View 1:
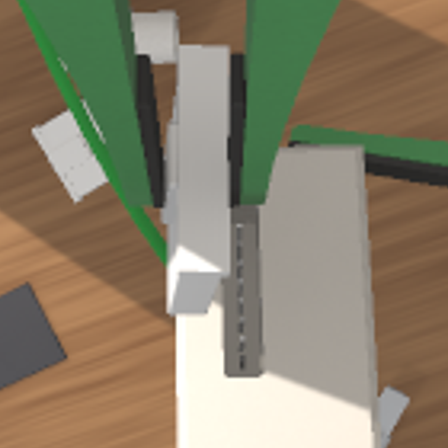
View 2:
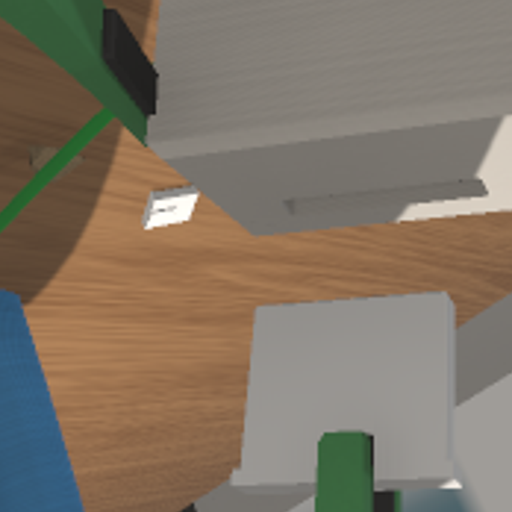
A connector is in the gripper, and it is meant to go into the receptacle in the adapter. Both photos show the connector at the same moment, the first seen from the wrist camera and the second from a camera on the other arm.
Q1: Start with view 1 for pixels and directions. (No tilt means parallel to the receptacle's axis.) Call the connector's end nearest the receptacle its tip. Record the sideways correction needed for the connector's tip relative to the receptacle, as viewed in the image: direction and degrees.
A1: Right, 6°

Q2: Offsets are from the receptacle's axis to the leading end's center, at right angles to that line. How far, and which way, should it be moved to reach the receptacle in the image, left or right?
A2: 7.8 mm right

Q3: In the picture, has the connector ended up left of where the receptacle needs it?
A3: Yes

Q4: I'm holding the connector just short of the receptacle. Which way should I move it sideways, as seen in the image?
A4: Right.

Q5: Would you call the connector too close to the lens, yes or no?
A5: No

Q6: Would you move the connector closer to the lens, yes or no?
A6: Yes

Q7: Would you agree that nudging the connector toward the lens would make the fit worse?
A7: No
